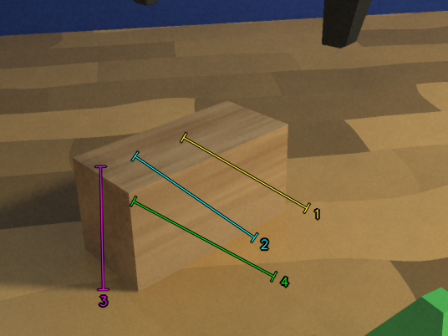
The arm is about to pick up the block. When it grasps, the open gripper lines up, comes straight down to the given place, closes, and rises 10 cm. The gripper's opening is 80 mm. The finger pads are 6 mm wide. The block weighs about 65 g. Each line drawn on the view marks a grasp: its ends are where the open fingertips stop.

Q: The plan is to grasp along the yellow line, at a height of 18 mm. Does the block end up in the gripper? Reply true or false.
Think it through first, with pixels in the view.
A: Open fingertips: [183, 137] and [306, 208]
Way in: clear.
The fingers overlap it by 22 mm from their tips.
Width at the pads: 35 mm
Once gripped, the pads press on it head-on.
Weight: about 65 g
Center of mass: [187, 186], 27 mm horizontally from the middle of where it's gripped
The pads can hold that.
Answer: true
